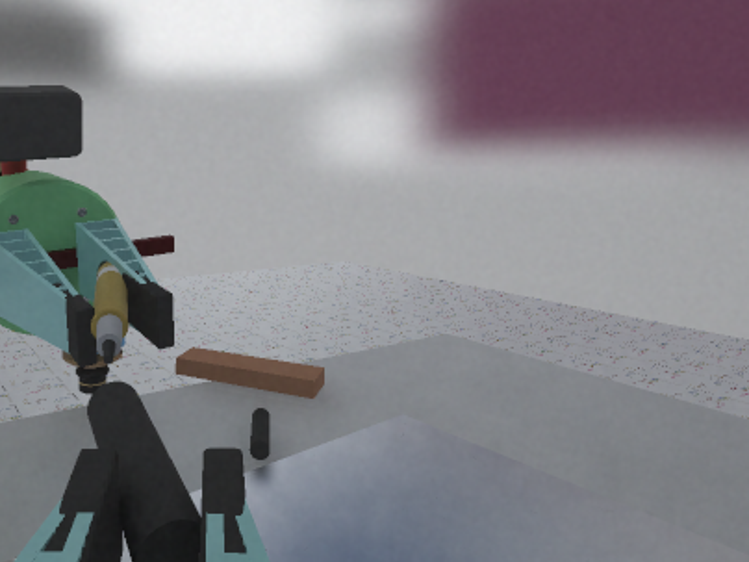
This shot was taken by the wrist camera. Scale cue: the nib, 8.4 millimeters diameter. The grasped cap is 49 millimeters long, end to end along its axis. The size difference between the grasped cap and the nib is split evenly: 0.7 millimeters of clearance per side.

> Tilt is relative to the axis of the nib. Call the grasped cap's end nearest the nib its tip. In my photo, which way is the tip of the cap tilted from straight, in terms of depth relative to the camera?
Away from the camera
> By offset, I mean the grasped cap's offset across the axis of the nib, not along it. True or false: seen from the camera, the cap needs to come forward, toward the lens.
False
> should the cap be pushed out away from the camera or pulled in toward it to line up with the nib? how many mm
pushed out away from the camera, 1.8 mm
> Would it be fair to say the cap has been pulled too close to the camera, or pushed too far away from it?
pulled
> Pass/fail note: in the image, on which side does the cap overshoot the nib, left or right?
Right
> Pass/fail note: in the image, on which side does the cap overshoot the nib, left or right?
Right
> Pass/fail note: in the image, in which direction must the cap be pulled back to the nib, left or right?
Left
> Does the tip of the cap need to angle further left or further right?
Further right
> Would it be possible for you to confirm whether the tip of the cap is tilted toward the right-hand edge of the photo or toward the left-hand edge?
It is tilted toward the left-hand edge.
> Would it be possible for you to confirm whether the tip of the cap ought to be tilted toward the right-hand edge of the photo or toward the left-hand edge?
It ought to be tilted toward the right-hand edge.
